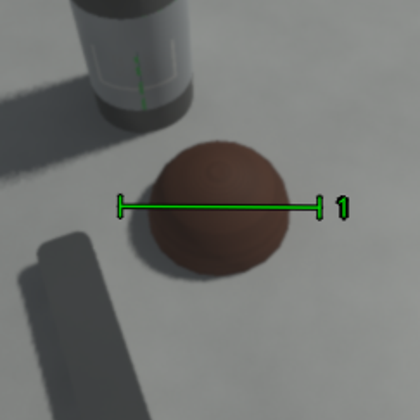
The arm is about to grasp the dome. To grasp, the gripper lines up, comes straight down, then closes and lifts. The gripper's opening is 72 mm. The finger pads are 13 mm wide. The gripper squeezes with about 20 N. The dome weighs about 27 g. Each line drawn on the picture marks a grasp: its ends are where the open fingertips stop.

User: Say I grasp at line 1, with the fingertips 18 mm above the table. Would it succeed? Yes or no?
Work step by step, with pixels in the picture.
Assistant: Open fingertips: [120, 206] and [319, 207]
Way in: clear.
The fingers overlap it by 10 mm from their tips.
They meet a corner or a slope.
That's too steep for friction to hold.
Answer: No
